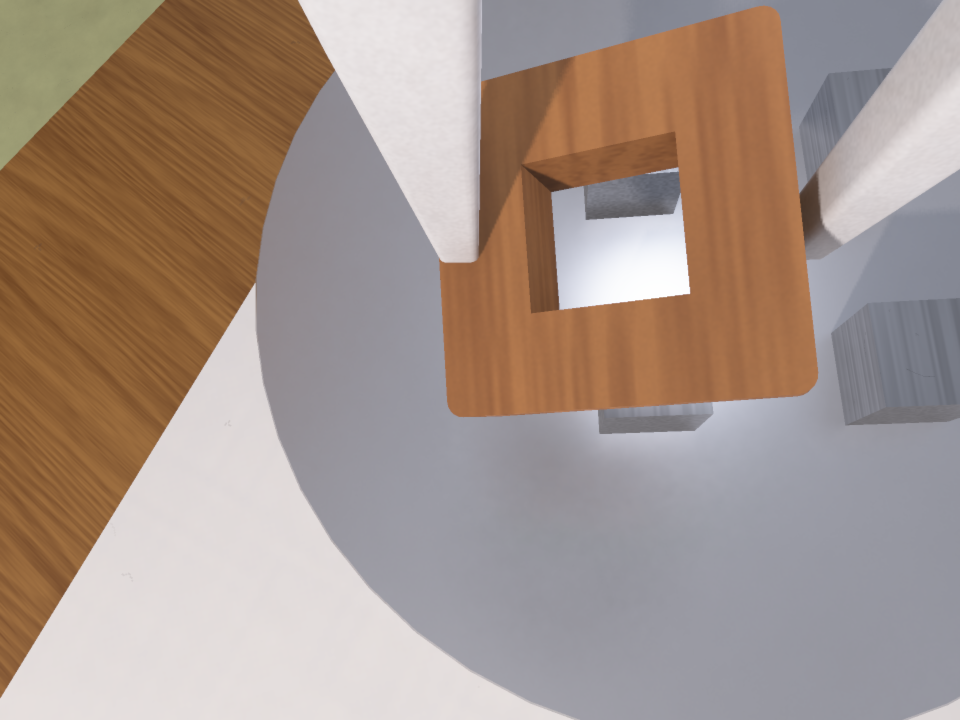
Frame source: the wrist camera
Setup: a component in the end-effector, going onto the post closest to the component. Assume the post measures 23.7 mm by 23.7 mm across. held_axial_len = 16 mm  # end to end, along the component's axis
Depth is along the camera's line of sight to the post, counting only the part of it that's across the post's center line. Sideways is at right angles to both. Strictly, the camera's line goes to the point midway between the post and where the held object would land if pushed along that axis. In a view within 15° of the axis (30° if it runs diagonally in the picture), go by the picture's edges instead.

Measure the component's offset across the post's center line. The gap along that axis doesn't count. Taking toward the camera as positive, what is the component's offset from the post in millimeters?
-6.8 mm
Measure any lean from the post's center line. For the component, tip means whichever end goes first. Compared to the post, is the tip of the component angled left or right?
Right.
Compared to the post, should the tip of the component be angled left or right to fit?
Left.
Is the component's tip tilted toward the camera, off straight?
No.
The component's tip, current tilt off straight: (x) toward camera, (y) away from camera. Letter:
y
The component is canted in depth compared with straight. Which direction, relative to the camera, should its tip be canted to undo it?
Toward the camera
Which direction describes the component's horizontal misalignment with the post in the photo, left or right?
Left
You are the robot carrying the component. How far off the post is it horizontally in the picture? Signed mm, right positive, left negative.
-12.8 mm
